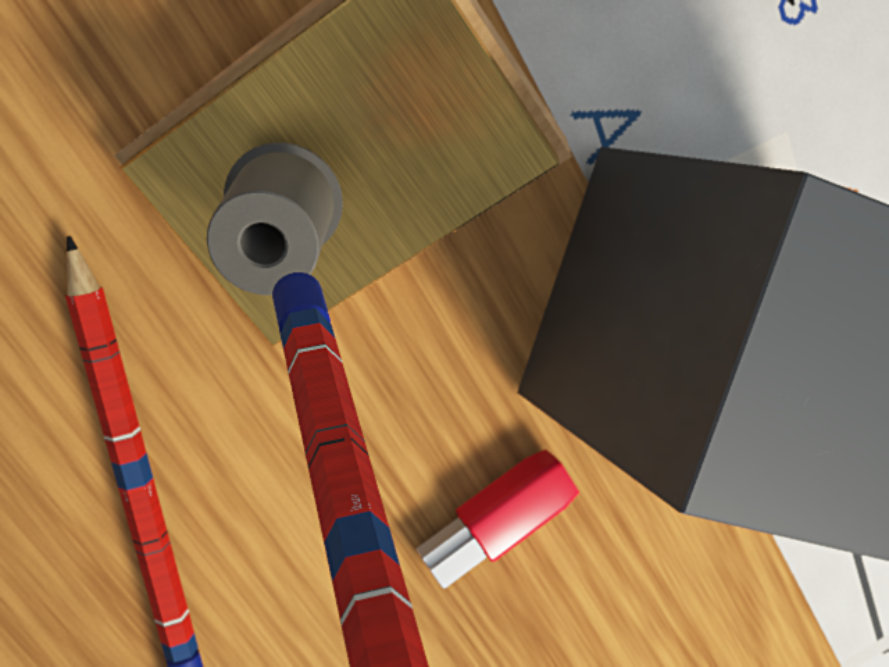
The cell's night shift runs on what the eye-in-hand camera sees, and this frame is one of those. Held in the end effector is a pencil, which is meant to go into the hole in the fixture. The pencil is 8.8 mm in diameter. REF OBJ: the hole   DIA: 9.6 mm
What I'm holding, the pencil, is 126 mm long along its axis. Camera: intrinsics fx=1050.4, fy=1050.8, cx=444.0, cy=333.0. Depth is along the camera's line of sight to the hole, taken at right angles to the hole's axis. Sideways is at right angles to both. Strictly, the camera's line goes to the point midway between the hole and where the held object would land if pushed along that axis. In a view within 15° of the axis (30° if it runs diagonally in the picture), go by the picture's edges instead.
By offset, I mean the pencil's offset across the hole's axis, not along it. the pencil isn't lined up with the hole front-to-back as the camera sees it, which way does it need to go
back, away from the camera

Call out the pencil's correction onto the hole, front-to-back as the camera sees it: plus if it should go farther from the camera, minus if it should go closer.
+10.1 mm

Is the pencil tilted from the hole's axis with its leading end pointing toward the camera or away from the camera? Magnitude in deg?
0 degrees

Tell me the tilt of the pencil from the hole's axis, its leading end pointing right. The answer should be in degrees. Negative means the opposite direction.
-17

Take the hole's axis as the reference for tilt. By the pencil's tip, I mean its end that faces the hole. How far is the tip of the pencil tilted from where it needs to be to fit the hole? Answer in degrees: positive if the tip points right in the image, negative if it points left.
-17°

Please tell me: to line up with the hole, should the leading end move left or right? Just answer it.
left

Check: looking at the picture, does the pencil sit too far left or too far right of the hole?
Too far right
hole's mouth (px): (262, 244)
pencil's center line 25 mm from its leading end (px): (316, 371)
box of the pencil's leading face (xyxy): [277, 274, 315, 306]
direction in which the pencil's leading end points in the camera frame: [-0.24, -0.55, 0.80]
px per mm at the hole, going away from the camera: 4.3
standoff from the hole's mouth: 34.4 mm
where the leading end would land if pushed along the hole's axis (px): (321, 221)
